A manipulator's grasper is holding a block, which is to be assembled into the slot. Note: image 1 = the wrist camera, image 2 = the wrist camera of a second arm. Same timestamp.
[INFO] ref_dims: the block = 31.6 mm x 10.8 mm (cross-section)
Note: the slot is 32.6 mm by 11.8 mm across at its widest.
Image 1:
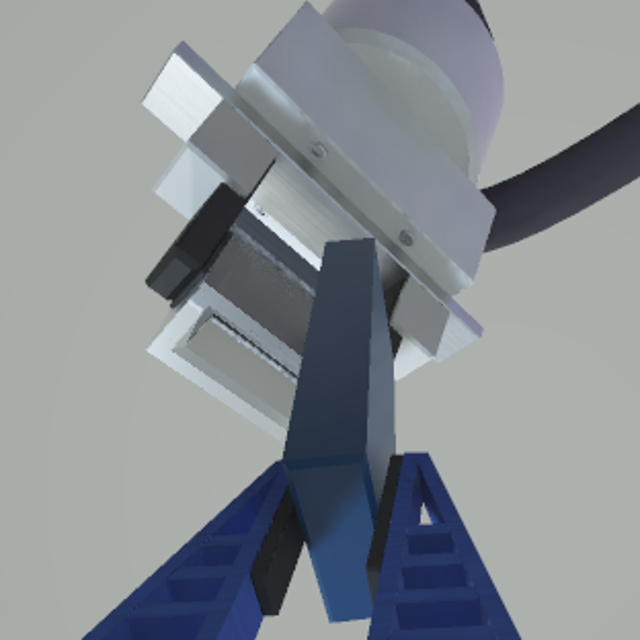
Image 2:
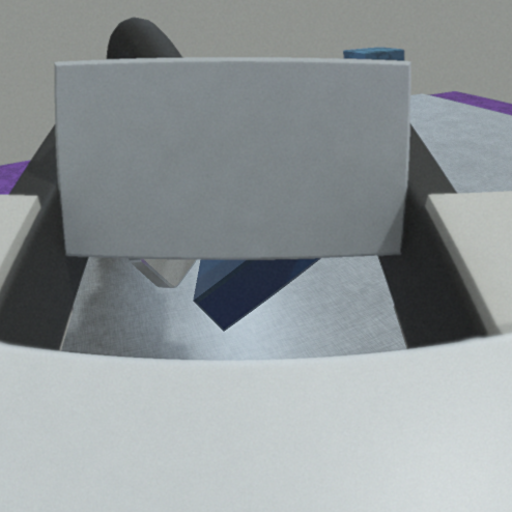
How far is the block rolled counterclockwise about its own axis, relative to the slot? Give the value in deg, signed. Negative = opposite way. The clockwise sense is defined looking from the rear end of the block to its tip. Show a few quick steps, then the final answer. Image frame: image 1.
Across its tip, its midline runs from x=342, y=306 to x=381, y=303
Matched to the slot, that would run from x=349, y=317 to x=374, y=292
So it's rolled about 40° clockwise
=> -40
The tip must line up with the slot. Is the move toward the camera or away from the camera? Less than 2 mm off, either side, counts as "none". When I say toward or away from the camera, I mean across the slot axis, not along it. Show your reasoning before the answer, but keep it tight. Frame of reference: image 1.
Tip at x=362, y=305, slot at x=256, y=375
Gap along the axis ≈ 0.1 mm
Pushed straight in, it lands at x=362, y=305
Its miss has a component of 93.9 px toward the camera
Scale that way ≈ 3.71 px/mm
Offset = 93.9 / 3.71 = 25.3 mm
=> away
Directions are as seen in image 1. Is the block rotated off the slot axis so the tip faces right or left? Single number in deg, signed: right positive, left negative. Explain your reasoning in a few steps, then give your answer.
Tip at x=362, y=305
50 mm back along its center line: x=354, y=418
If it were straight, that would be at x=354, y=418
The difference has a component of 0.0 px left
At about 5.63 px/mm, that's 0.0 / 5.63 = 0.0 mm
Its rear end leans asin(0.0 / 50) = 0° that way
=> 0
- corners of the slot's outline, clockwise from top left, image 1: x=212, y=316, x=323, y=399, x=294, y=428, x=182, y=350
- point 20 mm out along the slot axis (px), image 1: x=243, y=419
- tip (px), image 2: x=261, y=278
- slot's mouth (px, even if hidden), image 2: x=232, y=134
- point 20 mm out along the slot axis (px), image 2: x=232, y=126
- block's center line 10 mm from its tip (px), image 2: x=259, y=262
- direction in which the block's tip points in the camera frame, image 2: [0.02, 0.12, -0.99]
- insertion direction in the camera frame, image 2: [0.02, 0.12, -0.99]
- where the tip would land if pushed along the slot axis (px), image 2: x=261, y=278
